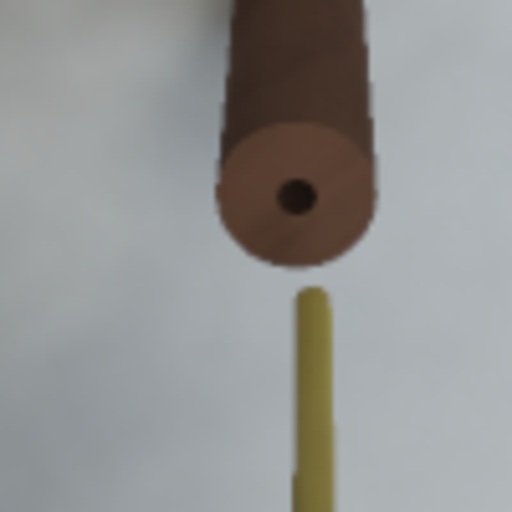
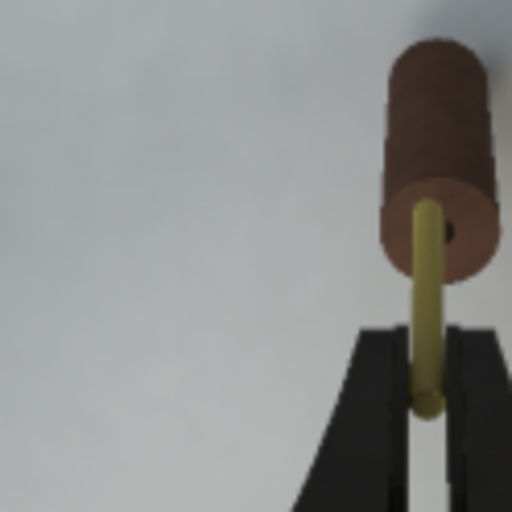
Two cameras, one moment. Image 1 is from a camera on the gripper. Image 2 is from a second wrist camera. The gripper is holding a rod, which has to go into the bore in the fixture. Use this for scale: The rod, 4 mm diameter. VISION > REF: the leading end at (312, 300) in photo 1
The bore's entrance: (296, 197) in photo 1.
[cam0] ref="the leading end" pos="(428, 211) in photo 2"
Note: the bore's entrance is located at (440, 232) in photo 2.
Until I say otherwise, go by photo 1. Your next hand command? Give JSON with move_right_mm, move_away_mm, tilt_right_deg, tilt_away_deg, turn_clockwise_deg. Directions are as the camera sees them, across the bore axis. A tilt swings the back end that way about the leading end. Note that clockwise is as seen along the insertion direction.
{"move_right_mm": -1.8, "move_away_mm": -8.0, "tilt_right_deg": 0, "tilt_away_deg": -3, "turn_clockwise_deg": 0}
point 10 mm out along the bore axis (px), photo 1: (296, 239)
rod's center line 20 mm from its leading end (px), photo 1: (313, 408)
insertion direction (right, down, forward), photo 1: [0.00, -0.56, 0.83]
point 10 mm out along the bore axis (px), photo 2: (440, 265)
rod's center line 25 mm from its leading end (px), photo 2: (427, 293)
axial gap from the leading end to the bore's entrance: 9 mm
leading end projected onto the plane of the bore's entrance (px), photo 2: (428, 183)
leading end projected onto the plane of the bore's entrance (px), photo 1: (312, 261)
